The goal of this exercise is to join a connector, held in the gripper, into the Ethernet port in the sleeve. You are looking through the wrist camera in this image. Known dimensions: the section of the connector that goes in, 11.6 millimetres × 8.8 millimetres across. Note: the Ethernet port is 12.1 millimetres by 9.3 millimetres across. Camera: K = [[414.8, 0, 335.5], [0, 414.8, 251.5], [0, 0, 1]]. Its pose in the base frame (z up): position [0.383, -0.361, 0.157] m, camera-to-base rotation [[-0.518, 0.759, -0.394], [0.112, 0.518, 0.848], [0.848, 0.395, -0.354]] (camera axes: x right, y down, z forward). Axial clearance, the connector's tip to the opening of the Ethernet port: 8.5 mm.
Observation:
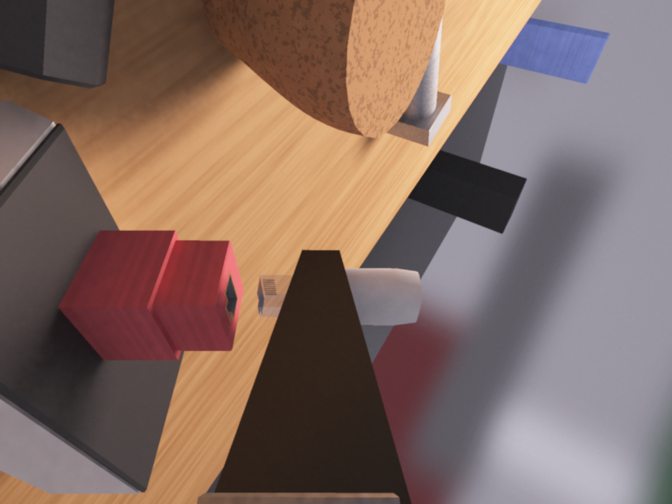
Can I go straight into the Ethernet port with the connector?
Yes. It's lined up and straight, so push it straight in.

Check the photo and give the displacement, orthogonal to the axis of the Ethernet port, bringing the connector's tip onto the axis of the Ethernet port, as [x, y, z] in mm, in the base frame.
[0.0, 0.0, 0.0]

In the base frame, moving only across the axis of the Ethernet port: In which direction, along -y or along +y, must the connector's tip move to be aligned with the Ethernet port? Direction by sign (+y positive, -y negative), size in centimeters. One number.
0.00

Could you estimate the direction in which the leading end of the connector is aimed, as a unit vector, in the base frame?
[0.52, -0.12, -0.85]

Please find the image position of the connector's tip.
[260, 296]

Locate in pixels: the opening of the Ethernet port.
[231, 296]

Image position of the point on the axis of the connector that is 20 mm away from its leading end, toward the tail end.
[329, 296]

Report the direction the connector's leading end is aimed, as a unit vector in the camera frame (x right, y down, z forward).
[-1.00, -0.01, -0.01]

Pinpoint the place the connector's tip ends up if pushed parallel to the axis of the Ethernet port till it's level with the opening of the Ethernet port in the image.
[231, 296]
